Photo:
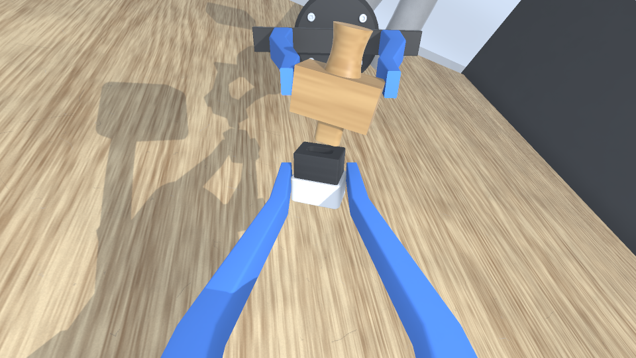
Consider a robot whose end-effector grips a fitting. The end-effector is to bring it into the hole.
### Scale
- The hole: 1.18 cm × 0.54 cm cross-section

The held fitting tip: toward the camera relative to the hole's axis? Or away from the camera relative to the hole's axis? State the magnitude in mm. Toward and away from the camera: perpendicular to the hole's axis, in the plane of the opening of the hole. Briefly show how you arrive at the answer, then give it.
Tip at (326, 141), hole at (320, 150)
Gap along the axis ≈ 4.9 mm
Pushed straight in, it lands at (326, 152)
Its miss has a component of 1.8 px toward the camera
Scale that way ≈ 1.01 px/mm
Offset = 1.8 / 1.01 = 1.8 mm
Answer: Toward, 1.8 mm
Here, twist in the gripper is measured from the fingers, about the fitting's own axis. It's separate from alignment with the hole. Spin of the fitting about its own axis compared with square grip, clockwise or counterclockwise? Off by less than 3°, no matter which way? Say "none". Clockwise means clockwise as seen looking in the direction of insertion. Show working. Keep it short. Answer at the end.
Across its tip, its midline runs from (314, 137) to (338, 145)
Square in the fingers, that would run from (314, 139) to (339, 143)
So it's rolled about 16° clockwise
Answer: Clockwise
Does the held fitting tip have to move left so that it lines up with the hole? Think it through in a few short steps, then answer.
Tip at (326, 141), hole at (320, 150)
Gap along the axis ≈ 4.9 mm
Pushed straight in, it lands at (326, 152)
Its miss has a component of 6.1 px right
Scale that way ≈ 2.34 px/mm
Offset = 6.1 / 2.34 = 2.6 mm
Answer: Yes
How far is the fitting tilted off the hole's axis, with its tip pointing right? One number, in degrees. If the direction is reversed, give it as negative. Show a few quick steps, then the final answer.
Tip at (326, 141)
30 mm back along its center line: (343, 67)
If it were straight, that would be at (330, 64)
The difference has a component of 13.5 px right
At about 2.79 px/mm, that's 13.5 / 2.79 = 4.8 mm
Its tail end leans asin(4.8 / 30) = 9° that way, so its tip points left
Answer: -9
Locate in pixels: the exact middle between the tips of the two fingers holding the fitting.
(339, 83)
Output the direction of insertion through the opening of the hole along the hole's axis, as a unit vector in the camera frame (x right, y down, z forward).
[-0.03, 0.86, 0.52]
